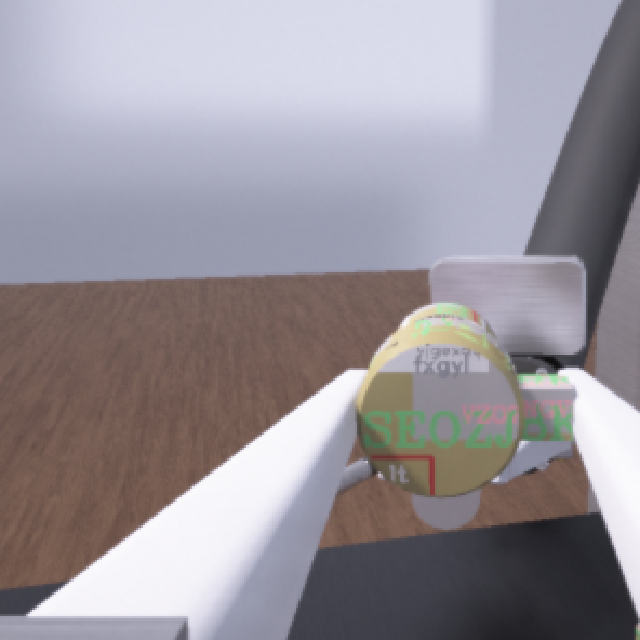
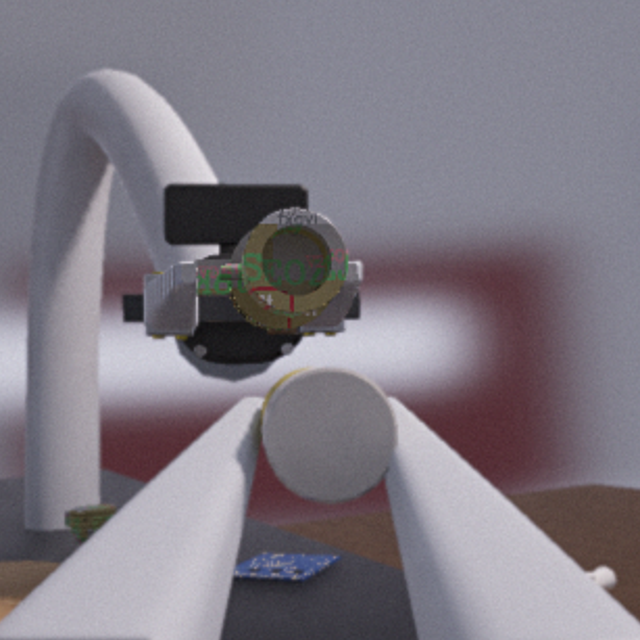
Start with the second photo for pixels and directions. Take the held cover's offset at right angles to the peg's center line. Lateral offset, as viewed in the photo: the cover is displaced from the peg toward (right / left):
Left
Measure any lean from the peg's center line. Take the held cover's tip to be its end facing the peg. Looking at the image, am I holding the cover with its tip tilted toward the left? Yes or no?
No
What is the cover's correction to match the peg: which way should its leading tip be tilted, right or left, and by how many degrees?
Left, 3 degrees
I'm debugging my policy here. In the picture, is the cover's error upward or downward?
Upward
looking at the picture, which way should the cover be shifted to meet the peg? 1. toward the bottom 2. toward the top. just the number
1
